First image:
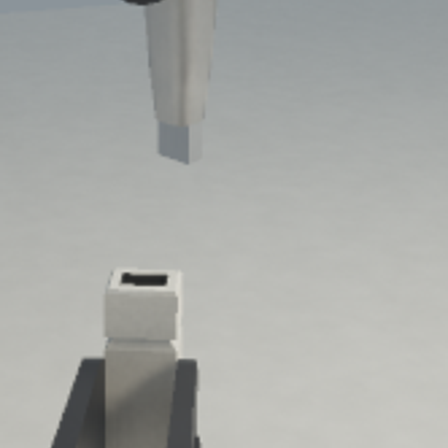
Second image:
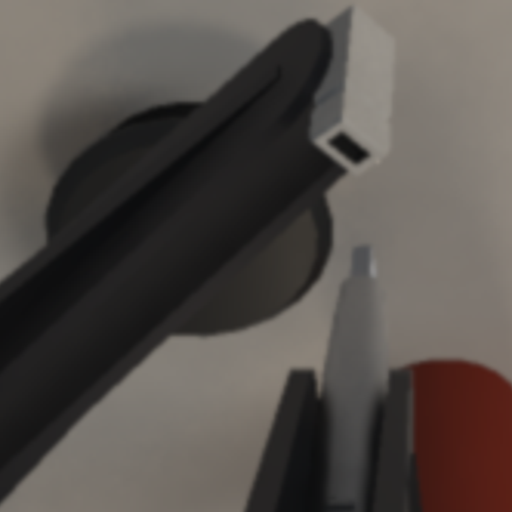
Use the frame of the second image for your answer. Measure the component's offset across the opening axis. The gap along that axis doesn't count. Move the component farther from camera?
No
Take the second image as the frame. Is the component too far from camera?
Yes
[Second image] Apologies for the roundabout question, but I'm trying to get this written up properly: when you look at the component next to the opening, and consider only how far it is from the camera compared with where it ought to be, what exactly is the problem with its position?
It's too far from the camera
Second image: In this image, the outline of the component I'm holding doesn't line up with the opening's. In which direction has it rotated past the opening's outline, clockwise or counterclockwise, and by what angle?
Clockwise, 37°.
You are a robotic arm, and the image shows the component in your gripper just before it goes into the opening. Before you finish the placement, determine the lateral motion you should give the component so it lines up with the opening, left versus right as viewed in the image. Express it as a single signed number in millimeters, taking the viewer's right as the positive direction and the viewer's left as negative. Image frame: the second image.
-2.9 mm
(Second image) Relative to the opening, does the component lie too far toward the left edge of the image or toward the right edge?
It lies too far toward the right edge.
